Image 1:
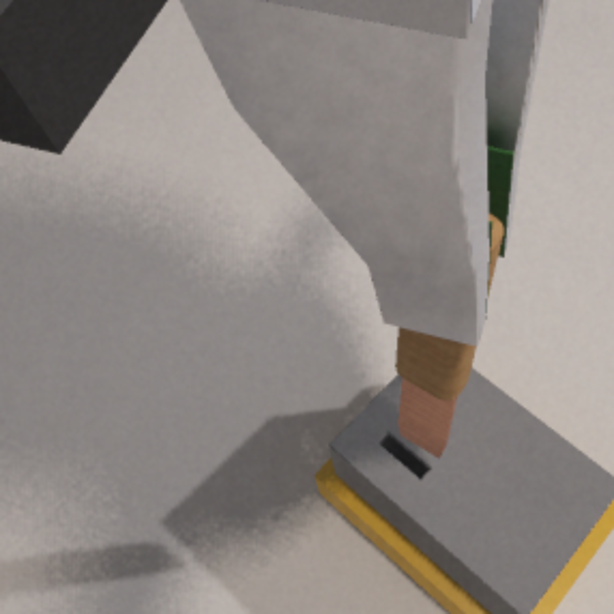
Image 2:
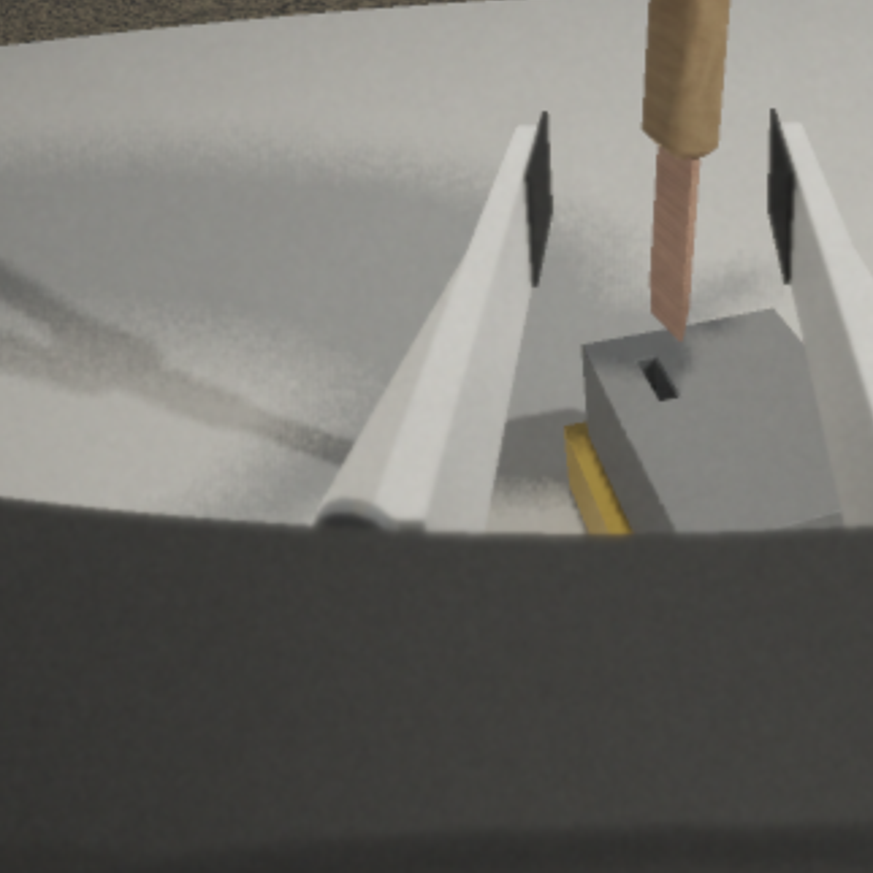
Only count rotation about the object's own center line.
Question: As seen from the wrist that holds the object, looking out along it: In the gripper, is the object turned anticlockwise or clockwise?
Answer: clockwise
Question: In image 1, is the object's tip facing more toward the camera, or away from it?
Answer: away
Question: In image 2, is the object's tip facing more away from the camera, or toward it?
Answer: away
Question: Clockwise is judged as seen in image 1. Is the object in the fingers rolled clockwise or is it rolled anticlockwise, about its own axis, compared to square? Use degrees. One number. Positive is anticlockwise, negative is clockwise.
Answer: -16
